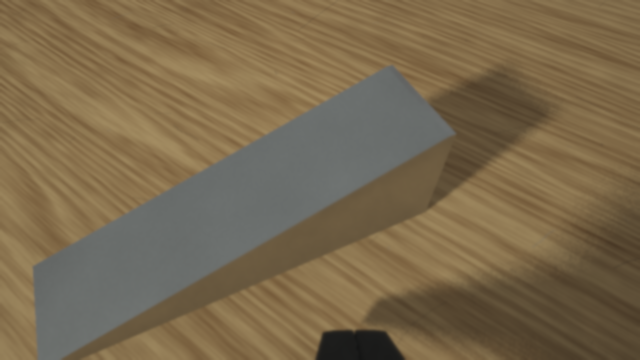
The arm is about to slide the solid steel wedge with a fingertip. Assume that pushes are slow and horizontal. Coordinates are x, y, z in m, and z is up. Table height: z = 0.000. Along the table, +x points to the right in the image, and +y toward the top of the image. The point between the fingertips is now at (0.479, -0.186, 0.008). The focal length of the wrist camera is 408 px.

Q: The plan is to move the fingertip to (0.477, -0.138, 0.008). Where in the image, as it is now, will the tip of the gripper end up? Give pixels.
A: (340, 182)

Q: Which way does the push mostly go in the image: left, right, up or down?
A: up

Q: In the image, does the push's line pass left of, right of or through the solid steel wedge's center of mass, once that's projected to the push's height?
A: Right of it

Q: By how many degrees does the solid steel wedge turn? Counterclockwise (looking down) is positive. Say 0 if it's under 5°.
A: 18

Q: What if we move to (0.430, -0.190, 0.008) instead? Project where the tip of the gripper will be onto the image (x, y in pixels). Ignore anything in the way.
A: (153, 353)

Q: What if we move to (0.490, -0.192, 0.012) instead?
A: (405, 359)

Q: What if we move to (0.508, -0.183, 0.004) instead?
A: (467, 330)

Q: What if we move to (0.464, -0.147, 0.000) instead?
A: (299, 219)
